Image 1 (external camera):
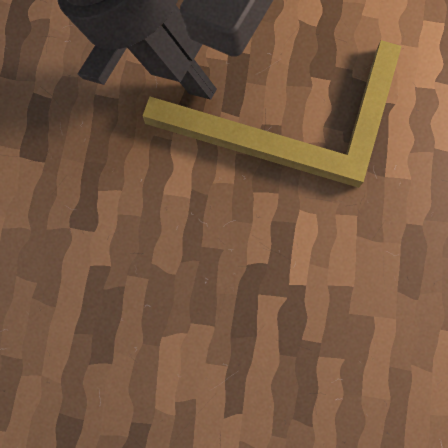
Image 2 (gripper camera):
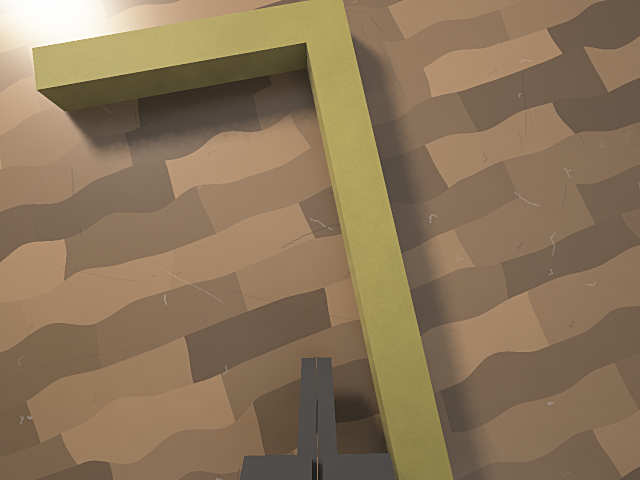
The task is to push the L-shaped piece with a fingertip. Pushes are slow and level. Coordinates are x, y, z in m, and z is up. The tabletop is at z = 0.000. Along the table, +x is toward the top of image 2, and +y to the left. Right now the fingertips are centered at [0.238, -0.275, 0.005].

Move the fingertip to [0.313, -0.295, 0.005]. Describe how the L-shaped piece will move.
It slides, and turns counterclockwise by about 20° (seen from above).
